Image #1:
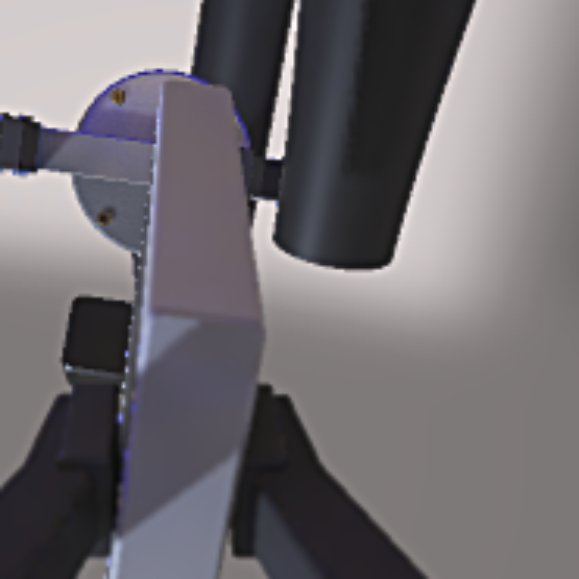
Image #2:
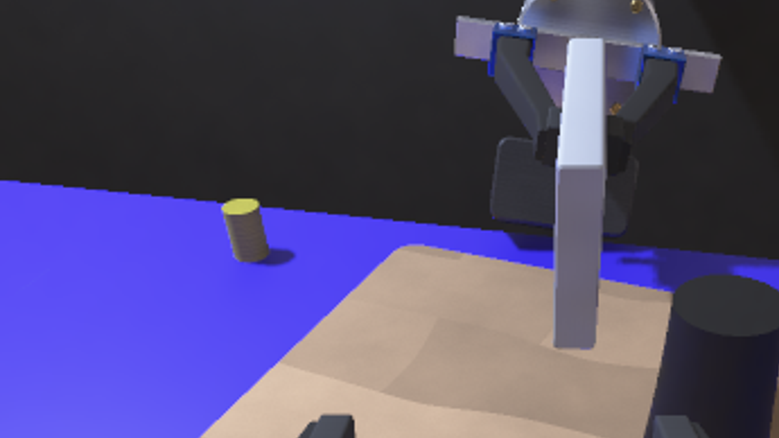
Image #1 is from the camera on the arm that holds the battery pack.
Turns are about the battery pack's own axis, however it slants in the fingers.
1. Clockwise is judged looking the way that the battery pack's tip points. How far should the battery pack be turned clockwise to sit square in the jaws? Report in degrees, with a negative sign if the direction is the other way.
-8
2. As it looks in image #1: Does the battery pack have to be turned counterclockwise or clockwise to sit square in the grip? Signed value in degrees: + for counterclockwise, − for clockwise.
8
